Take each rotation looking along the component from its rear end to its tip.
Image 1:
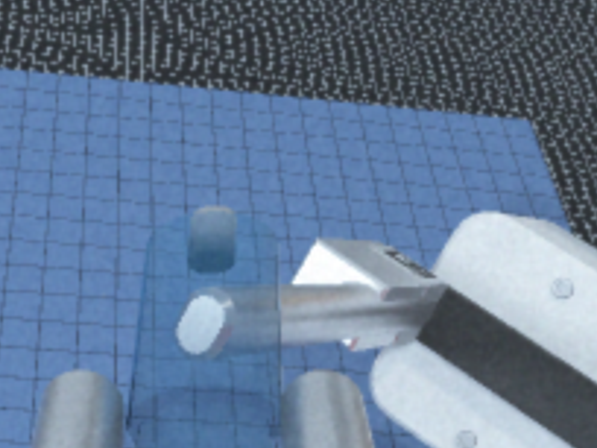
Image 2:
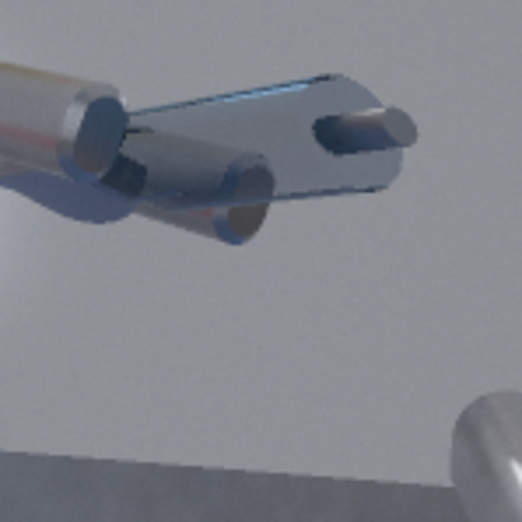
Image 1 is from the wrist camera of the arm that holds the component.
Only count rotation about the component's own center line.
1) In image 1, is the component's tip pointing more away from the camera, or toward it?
Away
